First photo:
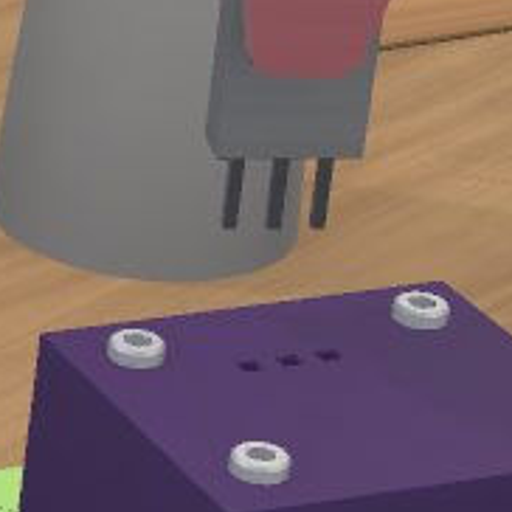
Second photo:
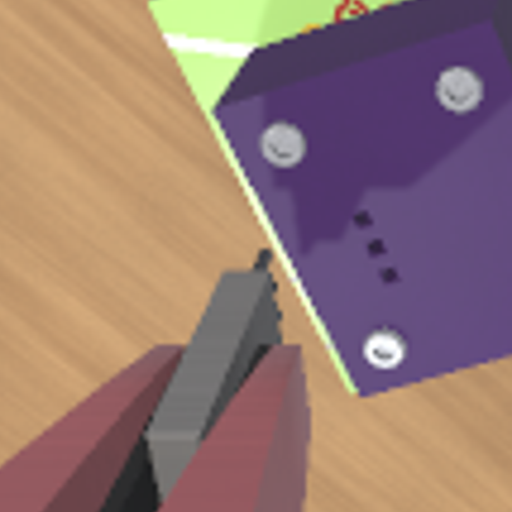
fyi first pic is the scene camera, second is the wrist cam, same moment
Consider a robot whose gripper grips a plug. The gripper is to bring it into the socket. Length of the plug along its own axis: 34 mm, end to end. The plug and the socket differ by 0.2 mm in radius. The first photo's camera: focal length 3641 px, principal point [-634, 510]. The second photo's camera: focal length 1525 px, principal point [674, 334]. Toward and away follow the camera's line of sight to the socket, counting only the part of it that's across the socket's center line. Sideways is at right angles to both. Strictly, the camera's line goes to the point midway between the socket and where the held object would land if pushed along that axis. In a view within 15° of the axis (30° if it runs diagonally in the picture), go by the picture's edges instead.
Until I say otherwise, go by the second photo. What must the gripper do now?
Twist the plug 18 degrees counterclockwise, as seen from its tail end. Move the plug 8 mm right and 4 mm to the near side. Then slide it straight in.
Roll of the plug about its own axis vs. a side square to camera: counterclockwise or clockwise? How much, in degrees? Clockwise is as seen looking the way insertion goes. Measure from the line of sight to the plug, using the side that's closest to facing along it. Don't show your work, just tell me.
27 degrees counterclockwise
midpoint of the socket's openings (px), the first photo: [289, 359]
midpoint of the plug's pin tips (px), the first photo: [272, 226]
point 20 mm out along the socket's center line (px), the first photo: [327, 125]
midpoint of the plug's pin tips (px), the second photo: [271, 283]
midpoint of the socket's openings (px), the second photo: [376, 248]
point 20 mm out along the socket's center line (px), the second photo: [341, 347]
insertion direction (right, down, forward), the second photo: [0.00, -0.51, 0.86]
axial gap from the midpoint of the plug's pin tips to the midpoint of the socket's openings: 7 mm
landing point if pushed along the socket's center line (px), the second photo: [286, 251]
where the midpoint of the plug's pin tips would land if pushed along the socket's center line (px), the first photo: [260, 305]
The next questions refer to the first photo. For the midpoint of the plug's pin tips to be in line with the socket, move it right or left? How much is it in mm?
3 mm right
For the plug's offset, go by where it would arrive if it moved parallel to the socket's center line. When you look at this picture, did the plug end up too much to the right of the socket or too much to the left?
left
